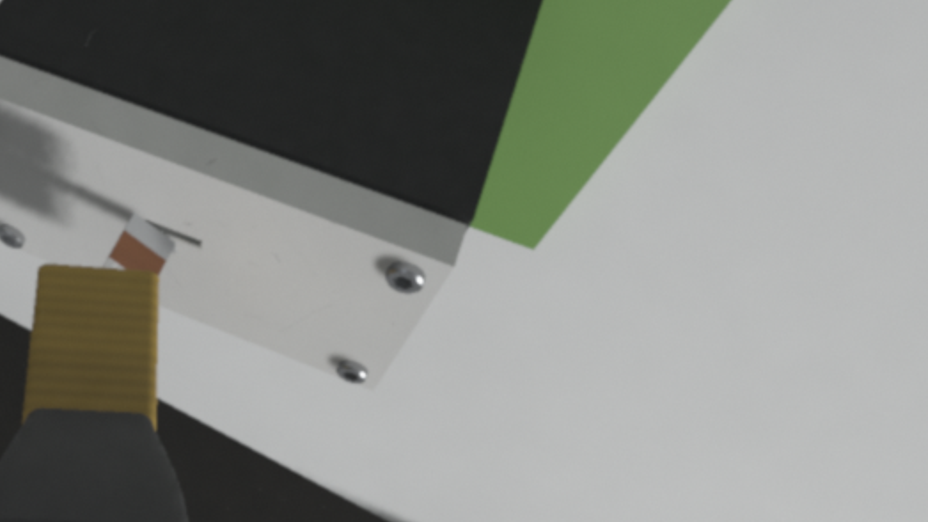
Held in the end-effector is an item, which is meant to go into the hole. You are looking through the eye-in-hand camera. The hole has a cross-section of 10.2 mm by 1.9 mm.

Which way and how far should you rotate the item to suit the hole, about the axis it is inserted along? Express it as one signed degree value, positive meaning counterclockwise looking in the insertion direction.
+29°
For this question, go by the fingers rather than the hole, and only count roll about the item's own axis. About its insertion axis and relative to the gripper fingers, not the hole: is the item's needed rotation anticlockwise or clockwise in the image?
anticlockwise
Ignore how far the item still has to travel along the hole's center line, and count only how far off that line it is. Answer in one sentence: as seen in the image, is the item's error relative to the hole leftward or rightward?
Its error is leftward.
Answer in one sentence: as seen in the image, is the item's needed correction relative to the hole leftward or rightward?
Its needed correction is rightward.
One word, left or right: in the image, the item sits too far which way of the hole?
left
